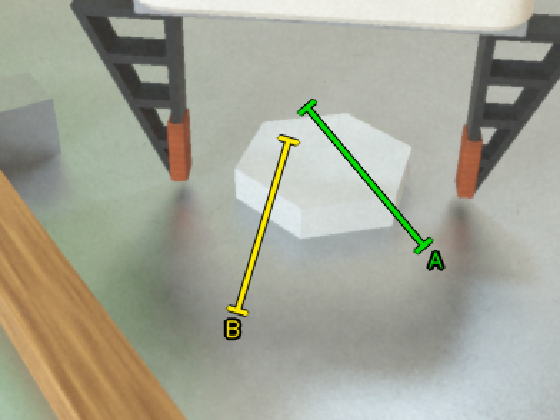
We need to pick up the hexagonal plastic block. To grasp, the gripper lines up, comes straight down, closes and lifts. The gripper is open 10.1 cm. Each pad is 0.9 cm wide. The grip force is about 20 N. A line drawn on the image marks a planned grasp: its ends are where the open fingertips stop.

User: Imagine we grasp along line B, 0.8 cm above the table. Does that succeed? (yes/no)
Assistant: no
